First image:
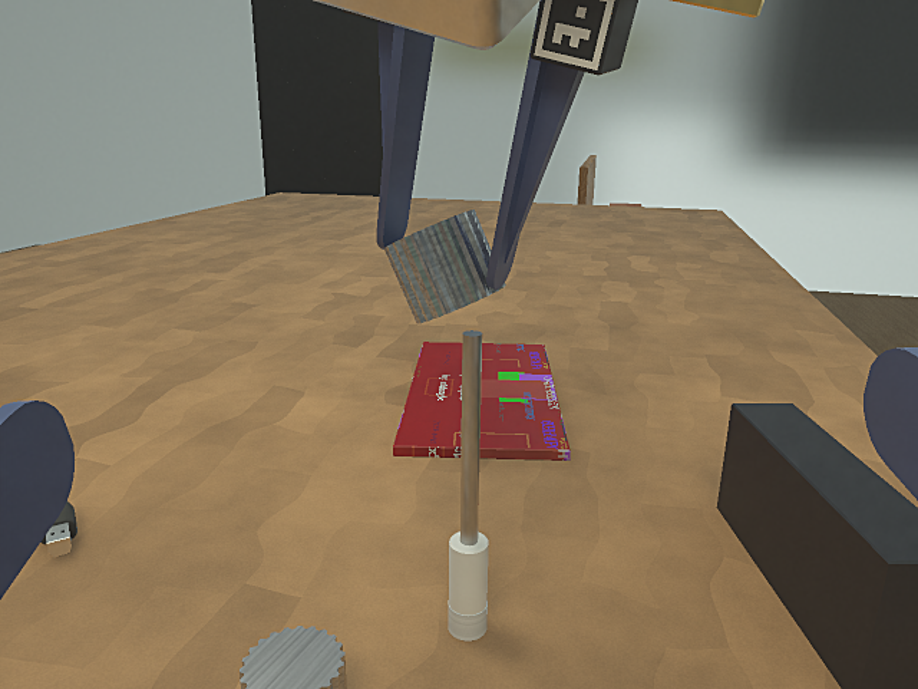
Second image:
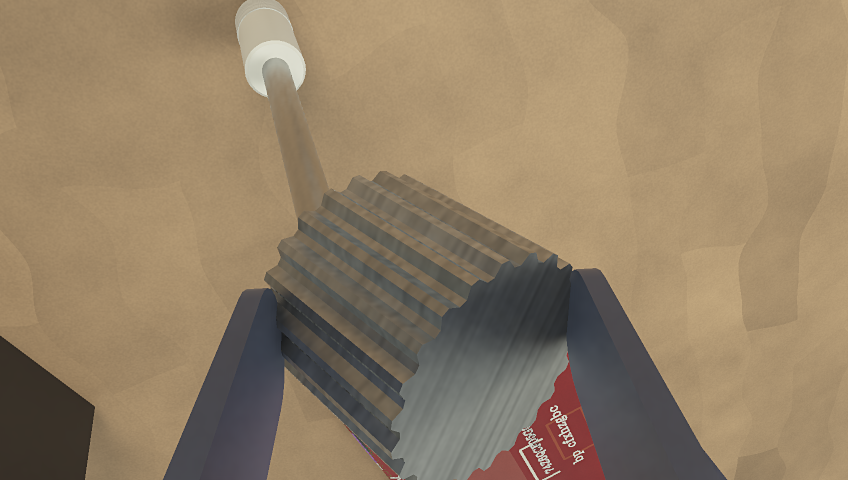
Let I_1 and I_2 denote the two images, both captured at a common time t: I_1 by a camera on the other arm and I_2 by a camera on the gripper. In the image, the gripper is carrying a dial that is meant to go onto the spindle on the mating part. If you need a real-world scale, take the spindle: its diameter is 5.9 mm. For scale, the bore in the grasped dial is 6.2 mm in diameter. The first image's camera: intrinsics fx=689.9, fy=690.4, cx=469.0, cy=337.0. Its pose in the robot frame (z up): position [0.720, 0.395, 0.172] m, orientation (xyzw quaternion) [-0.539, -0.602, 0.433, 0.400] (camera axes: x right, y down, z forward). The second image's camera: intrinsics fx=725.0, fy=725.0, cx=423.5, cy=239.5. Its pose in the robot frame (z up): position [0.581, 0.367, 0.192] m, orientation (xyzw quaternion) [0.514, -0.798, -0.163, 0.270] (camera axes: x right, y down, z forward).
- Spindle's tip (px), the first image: (472, 333)
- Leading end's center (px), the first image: (461, 304)
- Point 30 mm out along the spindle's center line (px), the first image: (474, 233)
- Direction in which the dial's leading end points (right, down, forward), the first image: [0.39, 0.91, 0.12]
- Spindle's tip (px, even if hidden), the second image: (327, 254)
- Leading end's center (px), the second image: (359, 277)
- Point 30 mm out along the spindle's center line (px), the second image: (373, 414)
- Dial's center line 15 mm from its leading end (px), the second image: (439, 335)
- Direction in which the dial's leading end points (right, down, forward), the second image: [-0.66, -0.40, 0.64]
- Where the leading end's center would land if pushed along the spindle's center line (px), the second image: (346, 239)
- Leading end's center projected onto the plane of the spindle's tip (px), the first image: (461, 334)
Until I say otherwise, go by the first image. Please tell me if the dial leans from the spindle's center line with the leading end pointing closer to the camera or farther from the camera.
Closer
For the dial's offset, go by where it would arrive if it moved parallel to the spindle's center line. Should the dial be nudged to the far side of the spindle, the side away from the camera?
Yes
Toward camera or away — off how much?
0.7 mm toward the camera.
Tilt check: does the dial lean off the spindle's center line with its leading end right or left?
Right
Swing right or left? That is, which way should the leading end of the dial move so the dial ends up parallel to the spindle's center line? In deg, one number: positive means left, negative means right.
+24
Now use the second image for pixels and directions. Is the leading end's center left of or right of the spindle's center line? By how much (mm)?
3.1 mm right
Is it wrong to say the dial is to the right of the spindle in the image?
No
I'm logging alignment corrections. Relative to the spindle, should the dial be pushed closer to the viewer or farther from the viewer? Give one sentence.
It should be pushed farther from the viewer.
